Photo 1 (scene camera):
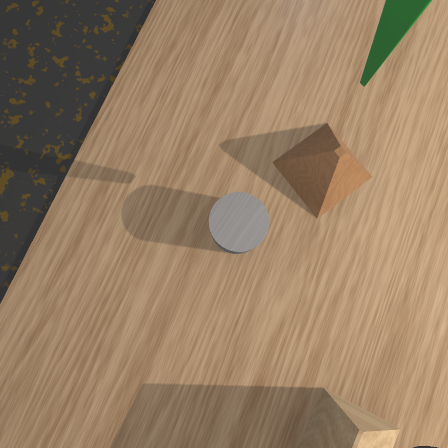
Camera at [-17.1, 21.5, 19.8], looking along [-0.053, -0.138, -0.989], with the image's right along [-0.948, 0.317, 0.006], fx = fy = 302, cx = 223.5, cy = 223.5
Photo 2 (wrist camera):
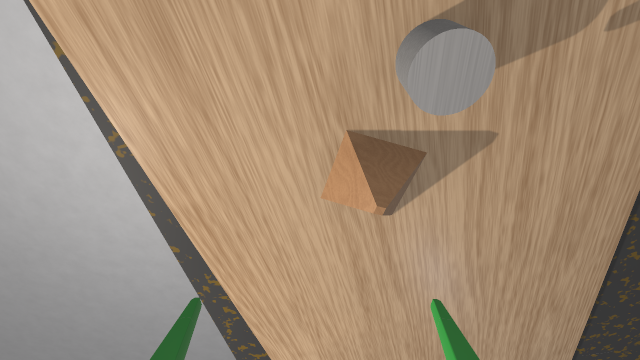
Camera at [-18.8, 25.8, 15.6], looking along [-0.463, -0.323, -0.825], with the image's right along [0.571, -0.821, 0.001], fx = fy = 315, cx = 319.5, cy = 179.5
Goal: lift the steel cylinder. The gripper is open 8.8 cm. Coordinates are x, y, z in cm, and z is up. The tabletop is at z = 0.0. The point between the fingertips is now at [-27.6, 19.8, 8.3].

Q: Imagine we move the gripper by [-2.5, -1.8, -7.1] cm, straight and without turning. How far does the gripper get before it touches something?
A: All the way

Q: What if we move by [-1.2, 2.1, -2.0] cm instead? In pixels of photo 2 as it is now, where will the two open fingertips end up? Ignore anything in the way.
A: [156, 256] and [362, 258]

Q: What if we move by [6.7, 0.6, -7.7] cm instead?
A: [294, 83] and [478, 85]

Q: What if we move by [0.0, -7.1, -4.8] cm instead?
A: [342, 270] and [494, 271]
